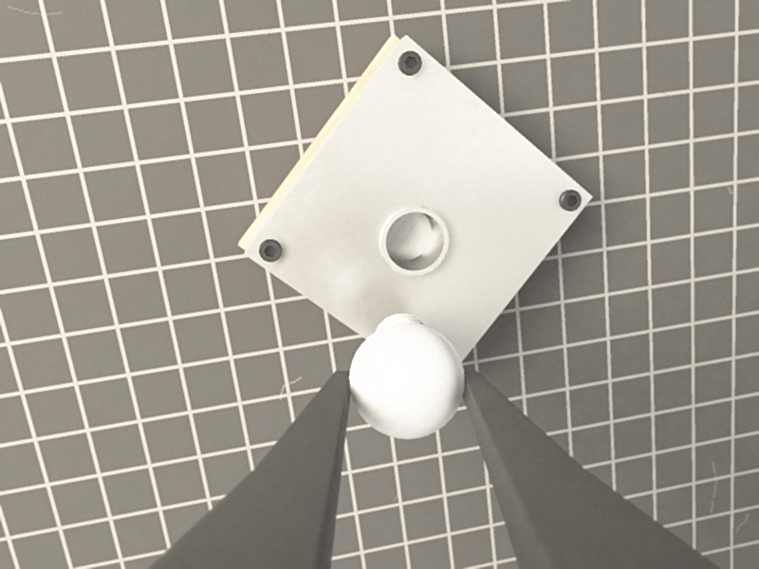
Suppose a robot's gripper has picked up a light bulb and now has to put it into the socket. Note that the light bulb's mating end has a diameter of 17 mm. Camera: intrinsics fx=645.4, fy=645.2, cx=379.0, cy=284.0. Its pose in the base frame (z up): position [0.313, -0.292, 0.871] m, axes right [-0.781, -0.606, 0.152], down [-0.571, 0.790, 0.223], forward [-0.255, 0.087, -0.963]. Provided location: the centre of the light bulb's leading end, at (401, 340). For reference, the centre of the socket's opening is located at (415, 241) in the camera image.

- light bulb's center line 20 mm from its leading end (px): (404, 361)
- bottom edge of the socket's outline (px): (414, 270)
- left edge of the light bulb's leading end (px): (375, 340)
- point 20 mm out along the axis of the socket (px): (430, 253)
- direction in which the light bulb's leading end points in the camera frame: [0.00, -0.19, 0.98]
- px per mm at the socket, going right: 3.3
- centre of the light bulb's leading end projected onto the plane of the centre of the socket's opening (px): (395, 330)
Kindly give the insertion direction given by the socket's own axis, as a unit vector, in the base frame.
[0.00, 0.00, -1.00]
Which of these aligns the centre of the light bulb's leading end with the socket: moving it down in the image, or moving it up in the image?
up
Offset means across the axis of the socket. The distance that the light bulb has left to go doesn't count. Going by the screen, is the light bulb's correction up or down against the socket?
The correction is up on the screen.
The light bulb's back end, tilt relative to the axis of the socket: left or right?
left
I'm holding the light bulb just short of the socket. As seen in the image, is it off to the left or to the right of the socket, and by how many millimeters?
To the left, 5.7 mm
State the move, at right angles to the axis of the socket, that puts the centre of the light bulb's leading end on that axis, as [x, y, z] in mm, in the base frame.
[12.4, -25.2, 0.0]
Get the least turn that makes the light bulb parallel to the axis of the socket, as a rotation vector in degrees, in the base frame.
[4, -8, 0]
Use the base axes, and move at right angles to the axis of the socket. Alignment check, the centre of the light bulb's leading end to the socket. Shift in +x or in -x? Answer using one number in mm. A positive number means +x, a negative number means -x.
12.4
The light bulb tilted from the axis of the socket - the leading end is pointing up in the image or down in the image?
down
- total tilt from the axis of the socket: 9°
